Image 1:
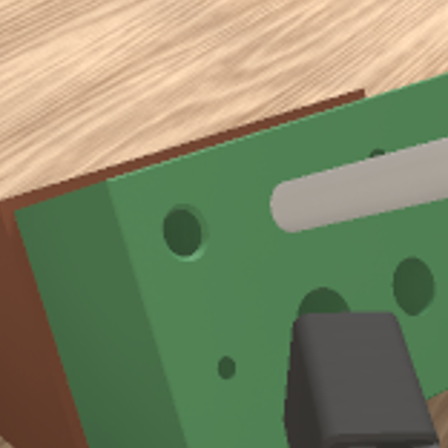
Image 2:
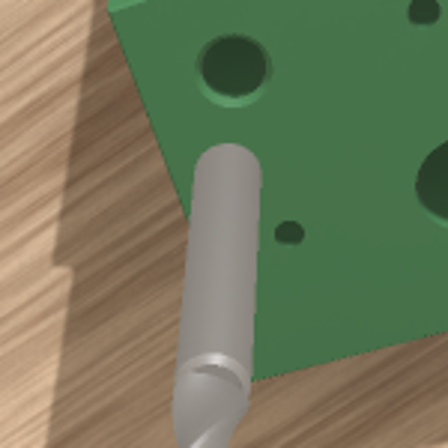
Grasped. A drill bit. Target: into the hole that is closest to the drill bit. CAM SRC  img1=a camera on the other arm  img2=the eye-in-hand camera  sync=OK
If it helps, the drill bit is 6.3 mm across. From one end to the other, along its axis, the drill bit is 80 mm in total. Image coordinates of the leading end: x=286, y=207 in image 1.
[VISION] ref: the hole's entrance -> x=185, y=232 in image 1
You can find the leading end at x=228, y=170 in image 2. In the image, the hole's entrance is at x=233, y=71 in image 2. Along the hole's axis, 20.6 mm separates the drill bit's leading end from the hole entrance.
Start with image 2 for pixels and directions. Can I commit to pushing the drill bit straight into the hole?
Yes. It's lined up and straight, so guide it straight in.

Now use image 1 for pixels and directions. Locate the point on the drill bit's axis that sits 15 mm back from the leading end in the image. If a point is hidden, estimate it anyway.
x=374, y=186

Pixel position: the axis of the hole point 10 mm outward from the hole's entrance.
x=231, y=221

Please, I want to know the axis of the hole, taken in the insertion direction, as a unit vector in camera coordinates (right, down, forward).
[-0.51, 0.05, 0.86]

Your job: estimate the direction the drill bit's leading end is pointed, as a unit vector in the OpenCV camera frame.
[-0.51, 0.05, 0.86]

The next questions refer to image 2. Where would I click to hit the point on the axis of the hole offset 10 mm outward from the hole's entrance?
x=230, y=117

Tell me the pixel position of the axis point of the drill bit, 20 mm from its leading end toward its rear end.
x=219, y=283

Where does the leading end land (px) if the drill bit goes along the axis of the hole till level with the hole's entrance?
x=235, y=71

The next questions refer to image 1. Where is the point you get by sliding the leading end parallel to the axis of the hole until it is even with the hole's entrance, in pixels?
x=186, y=232
